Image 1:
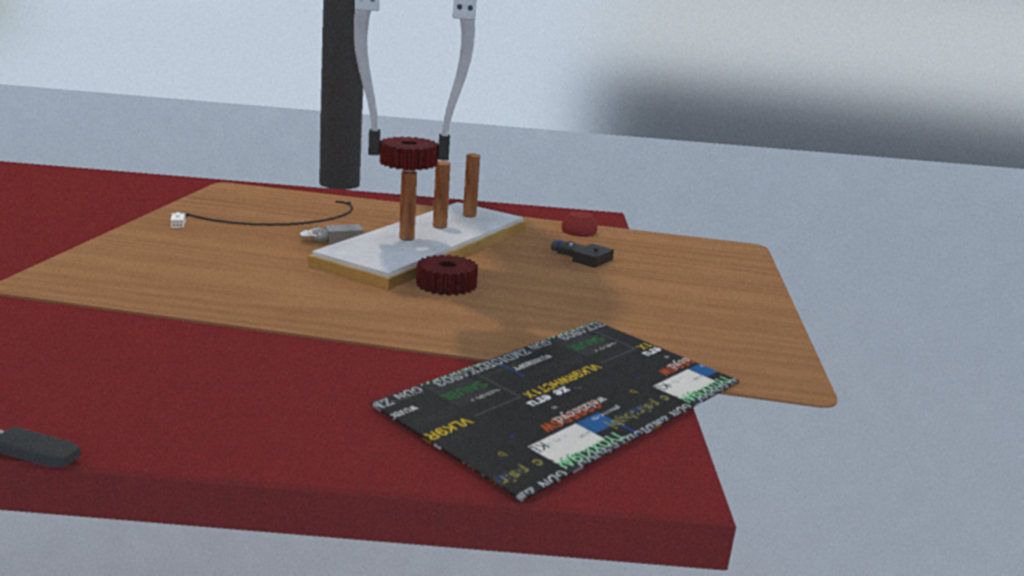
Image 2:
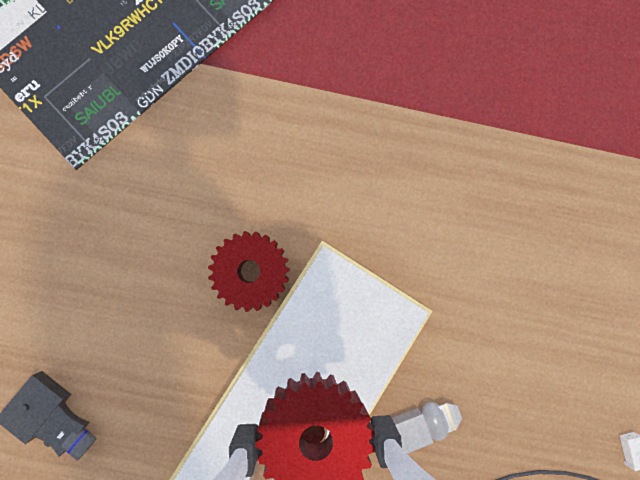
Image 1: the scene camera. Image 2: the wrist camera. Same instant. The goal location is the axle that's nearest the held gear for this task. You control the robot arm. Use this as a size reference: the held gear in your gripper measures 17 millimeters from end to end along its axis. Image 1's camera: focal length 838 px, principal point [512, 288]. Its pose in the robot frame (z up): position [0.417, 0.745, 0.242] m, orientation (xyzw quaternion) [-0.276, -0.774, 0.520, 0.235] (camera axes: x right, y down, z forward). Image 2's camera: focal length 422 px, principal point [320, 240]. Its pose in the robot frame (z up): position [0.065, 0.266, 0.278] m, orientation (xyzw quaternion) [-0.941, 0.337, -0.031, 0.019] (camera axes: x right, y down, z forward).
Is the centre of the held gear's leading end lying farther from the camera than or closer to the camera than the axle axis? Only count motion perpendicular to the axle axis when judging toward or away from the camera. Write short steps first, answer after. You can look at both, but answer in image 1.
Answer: Image 1: leading end at [408, 163], axle at [409, 170]
Image 2: leading end at [314, 427], axle at [312, 432]
Let g be the gap along the axis, d the offset away from image 1's camera, and s the offset to the right in image 1
s ≈ -0.7 mm
In image 1 it looks 5.8 mm out along the axis: 0.97 g + 0.22 d = 5.8
In image 2 it looks -1.8 mm out along the axis: 0.36 g + 0.93 d - 0.01 s = -1.8
Solving: g = 7.0 mm, d = -4.7 mm
Answer: closer
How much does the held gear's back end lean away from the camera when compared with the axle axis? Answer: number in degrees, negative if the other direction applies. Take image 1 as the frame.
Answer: -2
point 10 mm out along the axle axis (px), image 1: [409, 158]
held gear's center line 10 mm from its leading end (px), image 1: [408, 150]
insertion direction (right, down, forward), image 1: [-0.08, 0.93, 0.35]
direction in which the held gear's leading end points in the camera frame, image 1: [-0.07, 0.92, 0.38]
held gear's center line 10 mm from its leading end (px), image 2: [315, 436]
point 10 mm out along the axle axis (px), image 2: [313, 442]
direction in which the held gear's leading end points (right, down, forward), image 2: [-0.05, 0.08, 1.00]
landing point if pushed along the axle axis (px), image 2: [313, 421]
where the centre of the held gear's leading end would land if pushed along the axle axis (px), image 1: [408, 171]
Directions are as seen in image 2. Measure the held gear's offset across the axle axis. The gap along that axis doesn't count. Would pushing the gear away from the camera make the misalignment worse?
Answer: No
